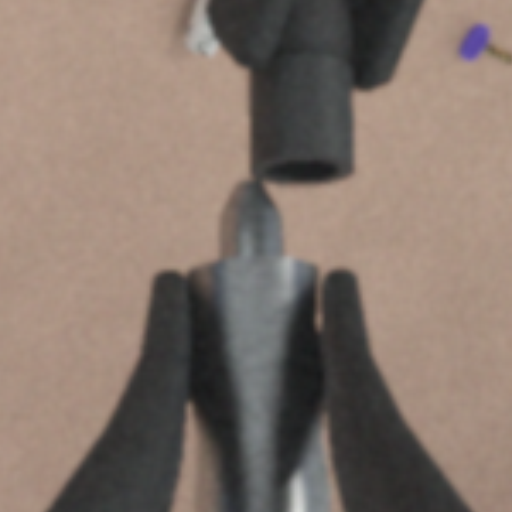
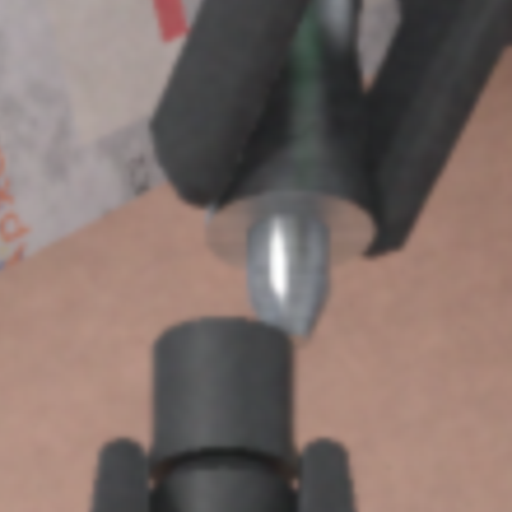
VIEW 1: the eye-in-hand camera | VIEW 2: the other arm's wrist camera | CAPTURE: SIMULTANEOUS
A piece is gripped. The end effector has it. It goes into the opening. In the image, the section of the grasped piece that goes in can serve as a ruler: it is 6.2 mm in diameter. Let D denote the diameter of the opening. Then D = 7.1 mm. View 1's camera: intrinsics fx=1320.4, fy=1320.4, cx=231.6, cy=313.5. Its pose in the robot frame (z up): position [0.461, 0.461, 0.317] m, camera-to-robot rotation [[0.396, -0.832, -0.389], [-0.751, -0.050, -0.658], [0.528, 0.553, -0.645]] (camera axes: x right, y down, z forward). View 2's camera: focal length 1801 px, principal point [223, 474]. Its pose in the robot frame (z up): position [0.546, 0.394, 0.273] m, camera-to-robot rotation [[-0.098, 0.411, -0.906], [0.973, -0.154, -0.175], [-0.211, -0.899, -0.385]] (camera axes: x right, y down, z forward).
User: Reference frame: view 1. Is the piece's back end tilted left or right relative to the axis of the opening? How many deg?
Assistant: right, 2°

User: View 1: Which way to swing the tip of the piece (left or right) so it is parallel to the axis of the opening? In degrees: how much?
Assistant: right, 2°

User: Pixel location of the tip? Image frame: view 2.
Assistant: [291, 343]

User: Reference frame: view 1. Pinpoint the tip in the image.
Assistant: [248, 183]

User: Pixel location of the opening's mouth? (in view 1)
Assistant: [302, 171]

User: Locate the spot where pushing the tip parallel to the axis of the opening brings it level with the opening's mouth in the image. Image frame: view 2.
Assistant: [292, 360]

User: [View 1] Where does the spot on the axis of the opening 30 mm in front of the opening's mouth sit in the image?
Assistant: [307, 487]

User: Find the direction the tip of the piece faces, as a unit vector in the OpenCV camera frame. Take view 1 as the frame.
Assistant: [-0.03, -0.98, 0.22]

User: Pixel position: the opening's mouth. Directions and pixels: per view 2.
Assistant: [223, 350]

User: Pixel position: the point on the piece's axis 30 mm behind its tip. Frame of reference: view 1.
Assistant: [261, 502]

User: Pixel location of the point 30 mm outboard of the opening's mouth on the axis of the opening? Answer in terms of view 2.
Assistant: [223, 8]

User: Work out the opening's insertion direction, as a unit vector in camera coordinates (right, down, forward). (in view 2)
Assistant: [0.00, 0.92, -0.40]

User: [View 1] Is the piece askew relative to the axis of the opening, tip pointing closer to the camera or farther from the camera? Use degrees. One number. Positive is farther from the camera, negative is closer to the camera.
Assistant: 2

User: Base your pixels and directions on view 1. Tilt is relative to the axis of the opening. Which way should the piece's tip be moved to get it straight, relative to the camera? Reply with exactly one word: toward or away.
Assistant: toward

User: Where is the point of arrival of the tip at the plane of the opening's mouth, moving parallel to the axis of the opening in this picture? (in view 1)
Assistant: [248, 168]

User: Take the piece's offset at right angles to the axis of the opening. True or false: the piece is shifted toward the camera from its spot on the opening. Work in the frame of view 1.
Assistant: True

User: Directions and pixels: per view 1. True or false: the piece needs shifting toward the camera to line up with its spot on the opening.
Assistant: False

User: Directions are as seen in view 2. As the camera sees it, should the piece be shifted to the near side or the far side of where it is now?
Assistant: the near side

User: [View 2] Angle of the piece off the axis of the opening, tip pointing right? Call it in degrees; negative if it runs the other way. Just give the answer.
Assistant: 1
